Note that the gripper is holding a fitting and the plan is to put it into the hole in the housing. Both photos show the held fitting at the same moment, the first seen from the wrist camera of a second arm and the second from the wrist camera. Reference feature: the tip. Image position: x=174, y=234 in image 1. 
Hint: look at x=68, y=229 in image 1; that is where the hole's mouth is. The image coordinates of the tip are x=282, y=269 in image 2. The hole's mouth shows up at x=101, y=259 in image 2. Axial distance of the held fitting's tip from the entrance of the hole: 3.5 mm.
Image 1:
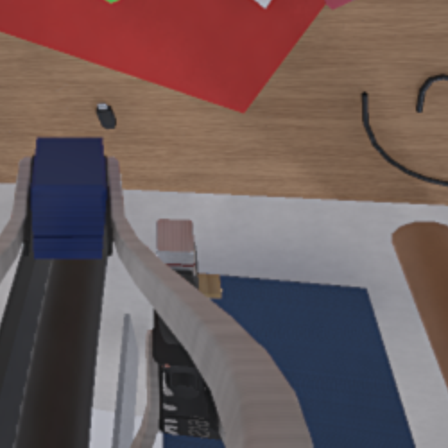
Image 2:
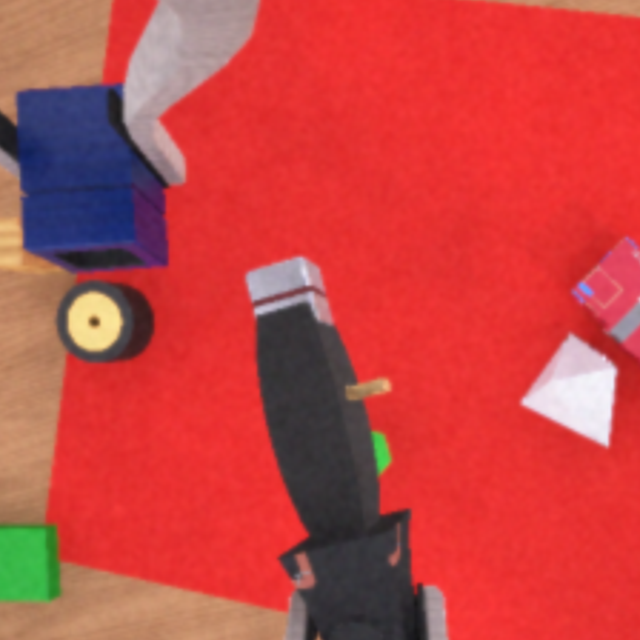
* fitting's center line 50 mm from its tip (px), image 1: x=182, y=337
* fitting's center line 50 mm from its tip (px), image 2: x=362, y=586
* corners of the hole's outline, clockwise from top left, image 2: x=50, y=253, x=123, y=248, x=148, y=264, x=81, y=269
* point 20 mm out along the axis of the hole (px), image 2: x=108, y=389
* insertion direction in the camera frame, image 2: [-0.08, -0.99, 0.07]
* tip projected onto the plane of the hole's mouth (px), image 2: x=281, y=247
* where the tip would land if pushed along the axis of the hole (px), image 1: x=176, y=225
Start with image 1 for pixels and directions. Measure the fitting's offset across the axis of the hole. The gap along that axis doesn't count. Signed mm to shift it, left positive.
26.6 mm
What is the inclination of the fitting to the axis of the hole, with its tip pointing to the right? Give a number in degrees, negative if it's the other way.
-10
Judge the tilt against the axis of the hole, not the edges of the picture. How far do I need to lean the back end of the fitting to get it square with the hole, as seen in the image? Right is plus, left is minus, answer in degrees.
-10°
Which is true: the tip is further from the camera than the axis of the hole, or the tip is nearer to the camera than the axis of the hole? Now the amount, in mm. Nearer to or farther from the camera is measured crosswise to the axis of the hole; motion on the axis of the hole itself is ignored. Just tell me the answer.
further, 5.8 mm
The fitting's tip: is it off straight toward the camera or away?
Toward, by 2°.
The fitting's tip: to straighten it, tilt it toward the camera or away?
Away, by 2°.
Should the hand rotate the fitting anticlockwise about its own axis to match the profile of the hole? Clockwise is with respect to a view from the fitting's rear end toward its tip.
no
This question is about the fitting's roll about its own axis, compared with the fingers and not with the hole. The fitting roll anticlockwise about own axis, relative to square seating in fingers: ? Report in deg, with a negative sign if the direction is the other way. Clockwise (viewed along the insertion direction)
11
